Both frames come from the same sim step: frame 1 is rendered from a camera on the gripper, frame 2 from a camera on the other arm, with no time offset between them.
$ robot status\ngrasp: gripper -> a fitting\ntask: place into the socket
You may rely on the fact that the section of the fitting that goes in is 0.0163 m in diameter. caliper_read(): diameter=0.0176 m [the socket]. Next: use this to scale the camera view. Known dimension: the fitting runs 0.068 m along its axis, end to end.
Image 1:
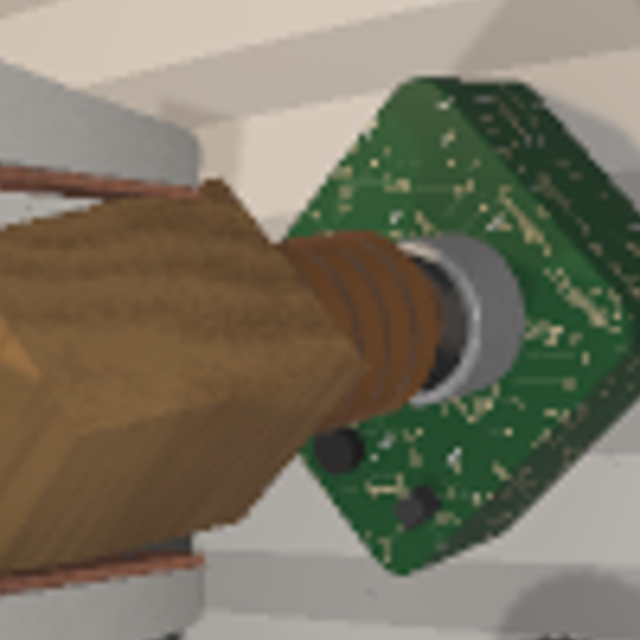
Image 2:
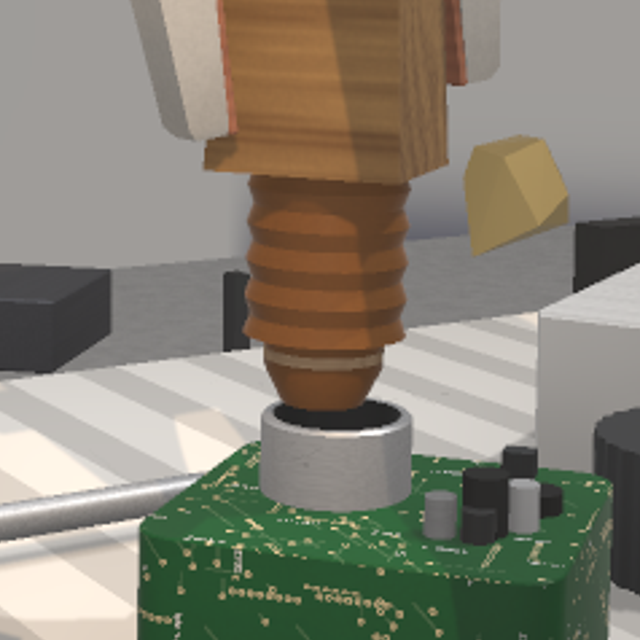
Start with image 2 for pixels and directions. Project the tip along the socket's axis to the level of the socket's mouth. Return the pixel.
(321, 412)

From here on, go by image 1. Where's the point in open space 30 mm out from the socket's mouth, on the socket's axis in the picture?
(246, 358)

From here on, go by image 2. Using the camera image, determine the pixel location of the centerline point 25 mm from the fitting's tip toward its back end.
(328, 218)

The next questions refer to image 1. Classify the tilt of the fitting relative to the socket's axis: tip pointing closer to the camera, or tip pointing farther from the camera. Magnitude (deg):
0.2 degrees closer

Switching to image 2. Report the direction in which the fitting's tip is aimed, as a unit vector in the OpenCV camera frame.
[-0.03, 1.00, 0.06]

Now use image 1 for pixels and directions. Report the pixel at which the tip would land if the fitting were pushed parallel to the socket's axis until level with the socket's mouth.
(416, 310)

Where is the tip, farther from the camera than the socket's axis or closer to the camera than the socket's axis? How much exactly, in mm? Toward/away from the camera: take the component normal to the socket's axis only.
1.5 mm closer

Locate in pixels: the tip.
(408, 311)

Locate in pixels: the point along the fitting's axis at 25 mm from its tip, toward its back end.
(273, 343)

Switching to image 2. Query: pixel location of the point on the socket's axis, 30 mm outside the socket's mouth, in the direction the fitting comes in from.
(341, 194)

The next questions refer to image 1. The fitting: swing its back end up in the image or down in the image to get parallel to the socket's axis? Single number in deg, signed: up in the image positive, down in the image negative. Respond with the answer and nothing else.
1.0

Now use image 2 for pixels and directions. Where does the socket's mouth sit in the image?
(336, 413)

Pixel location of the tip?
(322, 400)

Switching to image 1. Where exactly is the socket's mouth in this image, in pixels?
(409, 323)

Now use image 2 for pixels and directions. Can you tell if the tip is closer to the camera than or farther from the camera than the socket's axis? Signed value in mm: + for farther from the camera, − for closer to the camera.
0.2
